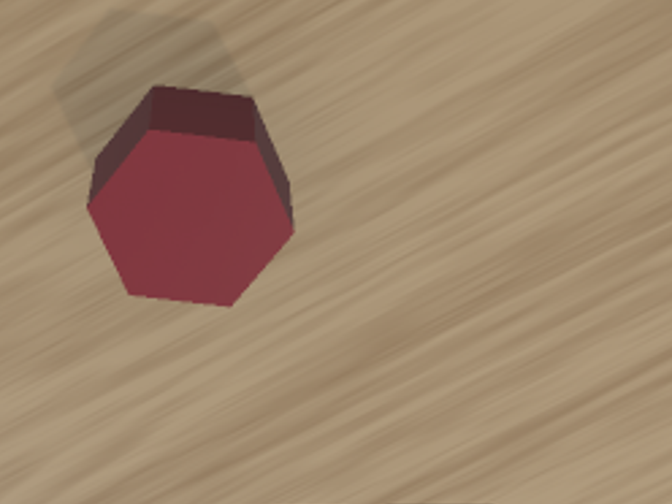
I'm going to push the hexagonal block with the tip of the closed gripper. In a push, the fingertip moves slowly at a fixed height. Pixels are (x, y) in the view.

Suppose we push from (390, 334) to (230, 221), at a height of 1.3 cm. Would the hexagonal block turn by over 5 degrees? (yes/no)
no
